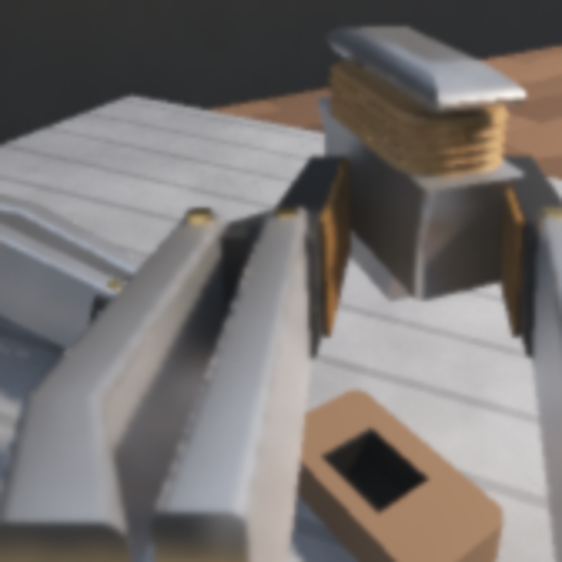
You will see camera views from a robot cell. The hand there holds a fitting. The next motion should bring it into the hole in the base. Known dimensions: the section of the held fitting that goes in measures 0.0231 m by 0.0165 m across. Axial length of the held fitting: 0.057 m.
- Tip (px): (398, 272)
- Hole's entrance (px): (374, 467)
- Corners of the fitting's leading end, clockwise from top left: (350, 256), (405, 245), (448, 288), (389, 302)
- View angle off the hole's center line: 45°
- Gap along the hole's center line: 61.5 mm
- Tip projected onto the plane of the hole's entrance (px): (382, 469)
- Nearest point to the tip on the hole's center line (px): (389, 270)
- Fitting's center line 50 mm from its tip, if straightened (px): (414, 73)

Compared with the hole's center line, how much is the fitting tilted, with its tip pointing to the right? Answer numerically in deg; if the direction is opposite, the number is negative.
0

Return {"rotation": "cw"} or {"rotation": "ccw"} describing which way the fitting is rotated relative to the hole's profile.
{"rotation": "cw"}

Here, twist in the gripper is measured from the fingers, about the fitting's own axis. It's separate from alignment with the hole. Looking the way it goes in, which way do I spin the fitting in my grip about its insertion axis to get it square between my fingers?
Clockwise

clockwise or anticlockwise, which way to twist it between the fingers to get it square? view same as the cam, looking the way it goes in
clockwise

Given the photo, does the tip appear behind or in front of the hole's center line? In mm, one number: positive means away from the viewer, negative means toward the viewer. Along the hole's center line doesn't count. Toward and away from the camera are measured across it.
-0.4
